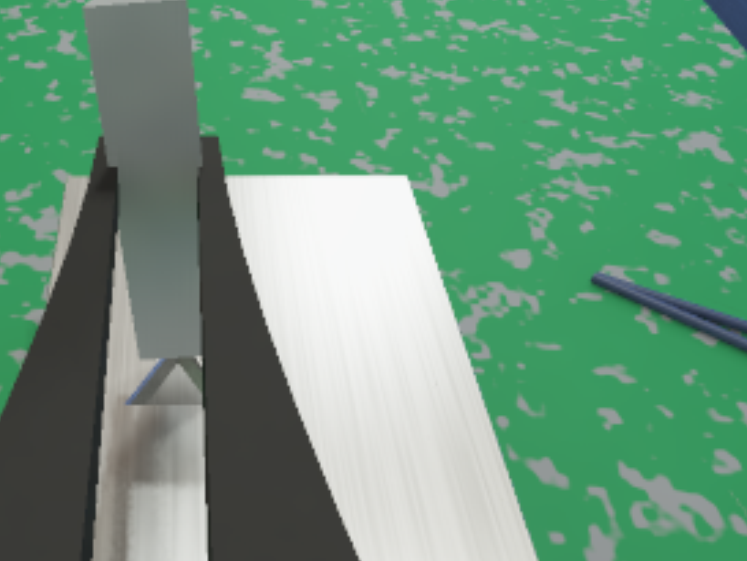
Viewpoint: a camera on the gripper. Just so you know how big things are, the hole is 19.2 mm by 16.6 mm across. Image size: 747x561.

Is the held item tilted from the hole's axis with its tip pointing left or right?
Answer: Right
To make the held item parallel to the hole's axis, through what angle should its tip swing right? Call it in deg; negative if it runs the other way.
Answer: -5
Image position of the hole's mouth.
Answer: [178, 380]
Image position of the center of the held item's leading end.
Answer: [180, 344]
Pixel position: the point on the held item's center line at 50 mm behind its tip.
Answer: [153, 132]
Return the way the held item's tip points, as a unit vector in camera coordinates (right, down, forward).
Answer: [0.09, 0.83, 0.56]
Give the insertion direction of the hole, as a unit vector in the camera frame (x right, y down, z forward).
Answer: [0.00, 0.83, 0.56]
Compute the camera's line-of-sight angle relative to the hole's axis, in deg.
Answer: 42°
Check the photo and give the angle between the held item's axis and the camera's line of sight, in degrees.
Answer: 44°
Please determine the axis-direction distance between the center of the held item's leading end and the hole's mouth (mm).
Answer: 9.7 mm
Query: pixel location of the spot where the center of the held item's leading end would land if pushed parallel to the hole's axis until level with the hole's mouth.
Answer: [180, 378]
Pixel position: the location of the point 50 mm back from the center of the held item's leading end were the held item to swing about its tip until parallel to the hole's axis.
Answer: [180, 131]
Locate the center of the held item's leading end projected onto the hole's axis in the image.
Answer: [178, 346]
